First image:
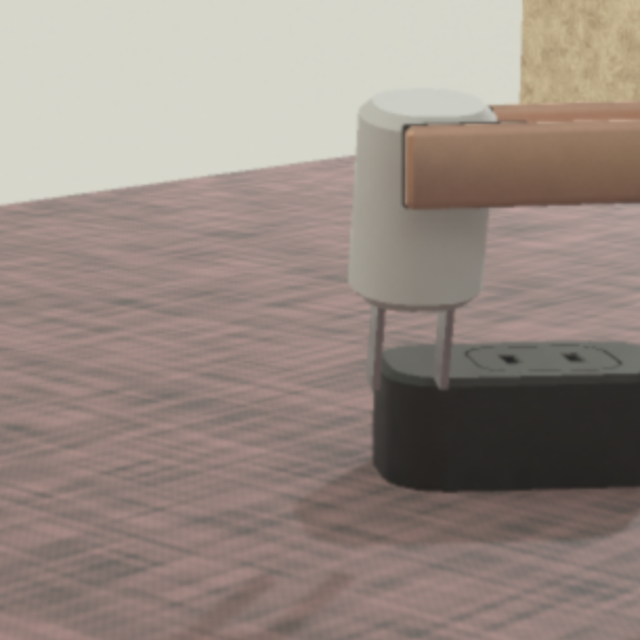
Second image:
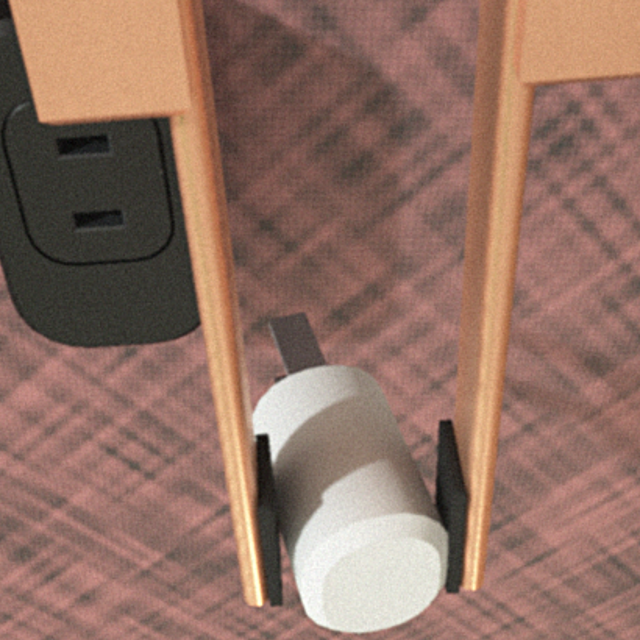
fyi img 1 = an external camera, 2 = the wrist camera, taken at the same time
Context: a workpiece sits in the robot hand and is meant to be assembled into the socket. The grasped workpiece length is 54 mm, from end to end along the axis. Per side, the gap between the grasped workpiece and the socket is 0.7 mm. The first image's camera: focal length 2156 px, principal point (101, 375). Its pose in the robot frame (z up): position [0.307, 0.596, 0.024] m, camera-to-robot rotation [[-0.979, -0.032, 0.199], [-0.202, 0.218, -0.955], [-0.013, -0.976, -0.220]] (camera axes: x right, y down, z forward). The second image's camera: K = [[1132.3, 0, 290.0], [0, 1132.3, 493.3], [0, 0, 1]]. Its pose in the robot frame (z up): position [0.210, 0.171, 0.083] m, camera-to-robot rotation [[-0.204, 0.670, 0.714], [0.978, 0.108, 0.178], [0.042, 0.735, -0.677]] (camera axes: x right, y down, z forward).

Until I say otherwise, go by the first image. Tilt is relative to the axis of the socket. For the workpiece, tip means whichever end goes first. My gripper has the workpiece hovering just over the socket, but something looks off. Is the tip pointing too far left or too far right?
Too far left.
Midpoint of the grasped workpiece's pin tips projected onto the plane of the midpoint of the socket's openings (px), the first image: (406, 394)
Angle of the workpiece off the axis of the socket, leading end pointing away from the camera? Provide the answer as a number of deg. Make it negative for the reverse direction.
11
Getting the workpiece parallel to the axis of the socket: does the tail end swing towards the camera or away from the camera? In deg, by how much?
11° away
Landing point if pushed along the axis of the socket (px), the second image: (288, 340)
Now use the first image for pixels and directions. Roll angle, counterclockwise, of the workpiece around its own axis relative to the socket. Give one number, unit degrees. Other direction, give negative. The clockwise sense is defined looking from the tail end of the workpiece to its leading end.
1
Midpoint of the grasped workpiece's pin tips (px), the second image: (288, 347)
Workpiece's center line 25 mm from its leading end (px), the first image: (416, 259)
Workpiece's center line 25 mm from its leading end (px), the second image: (326, 445)
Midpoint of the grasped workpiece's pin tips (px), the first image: (406, 385)
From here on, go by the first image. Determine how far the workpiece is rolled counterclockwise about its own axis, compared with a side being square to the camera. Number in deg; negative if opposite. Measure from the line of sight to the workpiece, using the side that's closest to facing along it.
13
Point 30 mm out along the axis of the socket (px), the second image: (73, 309)
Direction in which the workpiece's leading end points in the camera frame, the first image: [-0.01, 0.91, 0.41]
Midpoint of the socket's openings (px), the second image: (91, 184)
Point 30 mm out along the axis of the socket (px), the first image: (547, 208)
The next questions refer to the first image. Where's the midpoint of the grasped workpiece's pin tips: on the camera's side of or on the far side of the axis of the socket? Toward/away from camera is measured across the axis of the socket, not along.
Camera's side
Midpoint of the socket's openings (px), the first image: (542, 358)
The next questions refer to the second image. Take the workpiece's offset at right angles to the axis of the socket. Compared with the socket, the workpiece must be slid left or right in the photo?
Left
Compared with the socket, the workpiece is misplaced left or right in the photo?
Right
